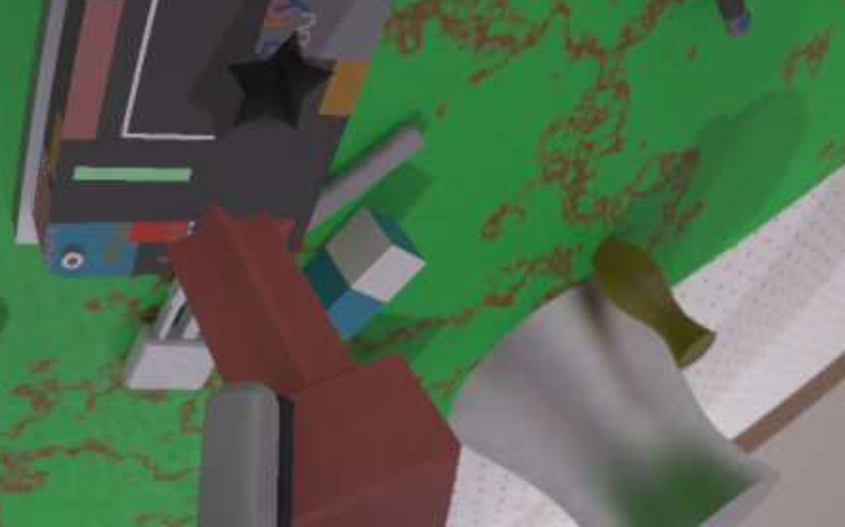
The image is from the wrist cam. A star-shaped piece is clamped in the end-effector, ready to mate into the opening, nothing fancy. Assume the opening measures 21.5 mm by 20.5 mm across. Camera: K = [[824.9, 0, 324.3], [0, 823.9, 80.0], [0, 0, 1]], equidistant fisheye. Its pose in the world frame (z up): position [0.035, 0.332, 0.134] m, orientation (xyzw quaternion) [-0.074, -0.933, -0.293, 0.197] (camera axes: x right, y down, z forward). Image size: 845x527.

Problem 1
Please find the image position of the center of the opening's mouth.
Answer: (277, 85)

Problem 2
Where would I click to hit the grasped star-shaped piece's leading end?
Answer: (219, 242)

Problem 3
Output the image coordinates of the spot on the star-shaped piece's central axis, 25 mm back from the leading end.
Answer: (274, 352)

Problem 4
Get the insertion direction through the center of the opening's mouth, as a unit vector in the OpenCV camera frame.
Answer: [-0.41, -0.52, 0.75]

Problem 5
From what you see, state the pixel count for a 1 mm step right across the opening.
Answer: 5.6

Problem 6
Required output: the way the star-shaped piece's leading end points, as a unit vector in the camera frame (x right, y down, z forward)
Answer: [-0.41, -0.52, 0.75]

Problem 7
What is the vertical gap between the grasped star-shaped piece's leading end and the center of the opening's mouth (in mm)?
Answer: 17

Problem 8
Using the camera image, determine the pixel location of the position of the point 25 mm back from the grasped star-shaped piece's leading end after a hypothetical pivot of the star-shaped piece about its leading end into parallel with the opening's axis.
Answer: (274, 352)

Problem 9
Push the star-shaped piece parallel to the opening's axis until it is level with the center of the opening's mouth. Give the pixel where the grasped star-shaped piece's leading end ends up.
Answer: (189, 180)

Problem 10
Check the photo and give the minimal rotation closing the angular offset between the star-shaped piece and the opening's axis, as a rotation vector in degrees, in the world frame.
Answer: [0, 0, 0]

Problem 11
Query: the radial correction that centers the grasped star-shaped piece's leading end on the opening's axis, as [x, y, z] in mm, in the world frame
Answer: [-18.5, -15.5, 0.0]

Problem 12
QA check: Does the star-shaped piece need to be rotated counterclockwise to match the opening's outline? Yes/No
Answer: No

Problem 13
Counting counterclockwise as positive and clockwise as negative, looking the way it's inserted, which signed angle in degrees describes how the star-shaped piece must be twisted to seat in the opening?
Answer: -22°

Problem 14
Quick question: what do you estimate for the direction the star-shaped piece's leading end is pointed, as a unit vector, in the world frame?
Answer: [0.00, 0.00, -1.00]

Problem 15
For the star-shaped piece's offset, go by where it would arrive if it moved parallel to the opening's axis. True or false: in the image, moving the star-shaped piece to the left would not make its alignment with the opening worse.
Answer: False

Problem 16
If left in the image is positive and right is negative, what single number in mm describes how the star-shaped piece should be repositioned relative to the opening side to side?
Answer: -22 mm

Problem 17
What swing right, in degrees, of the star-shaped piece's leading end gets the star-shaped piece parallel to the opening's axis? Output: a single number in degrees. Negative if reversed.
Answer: 0

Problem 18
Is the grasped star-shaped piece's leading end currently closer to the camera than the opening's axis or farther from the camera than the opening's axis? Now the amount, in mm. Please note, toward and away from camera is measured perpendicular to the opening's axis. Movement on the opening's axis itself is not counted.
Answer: 9 mm farther

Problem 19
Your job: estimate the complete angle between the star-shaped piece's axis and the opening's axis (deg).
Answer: 0
